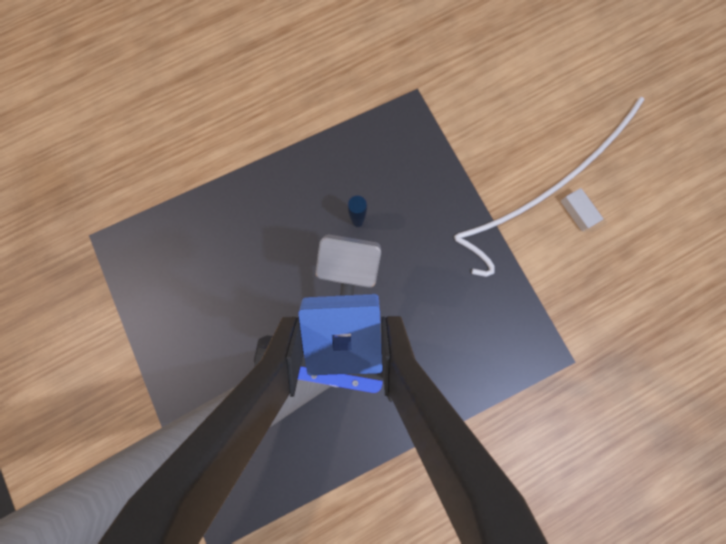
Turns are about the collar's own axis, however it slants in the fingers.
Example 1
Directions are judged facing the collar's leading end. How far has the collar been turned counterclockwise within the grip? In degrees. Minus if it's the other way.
-3
